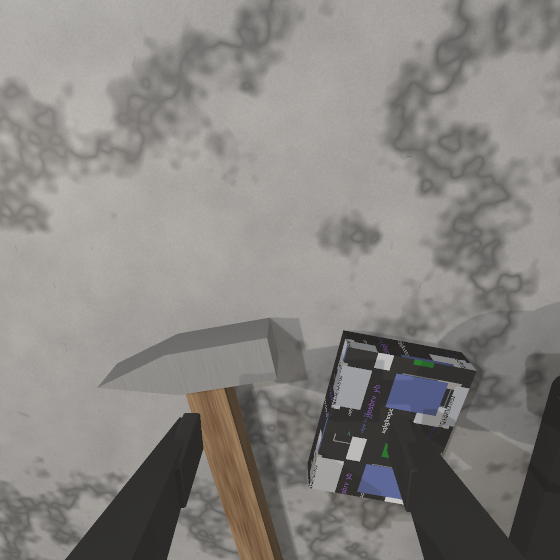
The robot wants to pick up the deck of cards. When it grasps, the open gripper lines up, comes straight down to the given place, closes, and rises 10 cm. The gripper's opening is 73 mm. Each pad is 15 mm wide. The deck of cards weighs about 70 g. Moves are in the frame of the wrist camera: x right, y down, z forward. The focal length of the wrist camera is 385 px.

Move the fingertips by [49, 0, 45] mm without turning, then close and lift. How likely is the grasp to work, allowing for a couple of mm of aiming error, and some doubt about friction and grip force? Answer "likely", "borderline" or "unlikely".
likely

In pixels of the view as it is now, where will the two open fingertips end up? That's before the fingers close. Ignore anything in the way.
[315, 395] and [459, 396]

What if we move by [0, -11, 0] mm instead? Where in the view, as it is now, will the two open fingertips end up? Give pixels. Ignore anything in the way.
[202, 403] and [388, 405]

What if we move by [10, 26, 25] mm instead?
[234, 465] and [394, 468]

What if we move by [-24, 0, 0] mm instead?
[142, 431] and [327, 433]
